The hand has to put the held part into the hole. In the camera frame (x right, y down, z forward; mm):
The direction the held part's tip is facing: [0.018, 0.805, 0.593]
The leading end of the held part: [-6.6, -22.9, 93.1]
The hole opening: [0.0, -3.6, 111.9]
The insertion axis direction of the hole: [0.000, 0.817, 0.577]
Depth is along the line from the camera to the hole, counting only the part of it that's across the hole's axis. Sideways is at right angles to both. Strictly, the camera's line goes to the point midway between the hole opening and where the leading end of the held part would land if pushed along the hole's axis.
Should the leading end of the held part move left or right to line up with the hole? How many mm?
Right, 6.8 mm

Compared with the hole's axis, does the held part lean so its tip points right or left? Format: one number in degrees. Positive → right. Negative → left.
1

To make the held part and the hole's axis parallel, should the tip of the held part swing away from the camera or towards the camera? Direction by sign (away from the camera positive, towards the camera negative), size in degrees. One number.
-1

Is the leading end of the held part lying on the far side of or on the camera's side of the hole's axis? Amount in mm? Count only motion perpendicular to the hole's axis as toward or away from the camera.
Camera's side, 3.9 mm
